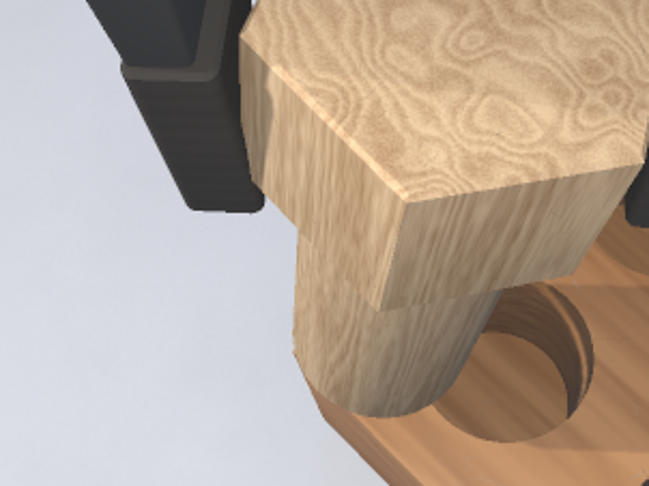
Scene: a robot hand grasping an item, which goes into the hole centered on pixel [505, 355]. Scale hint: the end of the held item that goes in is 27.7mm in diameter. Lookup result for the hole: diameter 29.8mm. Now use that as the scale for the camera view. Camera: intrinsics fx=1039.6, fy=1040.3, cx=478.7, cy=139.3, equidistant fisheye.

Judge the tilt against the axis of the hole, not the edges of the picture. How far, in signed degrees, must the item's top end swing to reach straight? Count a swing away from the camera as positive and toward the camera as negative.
-4°
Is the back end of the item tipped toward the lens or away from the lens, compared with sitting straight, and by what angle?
Away from the lens, 4°
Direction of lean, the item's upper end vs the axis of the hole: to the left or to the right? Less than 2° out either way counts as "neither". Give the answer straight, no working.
Right
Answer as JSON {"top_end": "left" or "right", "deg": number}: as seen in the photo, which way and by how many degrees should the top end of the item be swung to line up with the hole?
{"top_end": "left", "deg": 8}
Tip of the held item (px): (380, 333)
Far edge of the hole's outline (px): (508, 272)
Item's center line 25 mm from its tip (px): (398, 270)
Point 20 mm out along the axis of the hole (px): (514, 319)
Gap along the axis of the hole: 11.0 mm
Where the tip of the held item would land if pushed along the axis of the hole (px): (383, 352)
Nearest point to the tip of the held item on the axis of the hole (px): (510, 336)
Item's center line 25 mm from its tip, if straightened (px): (372, 279)
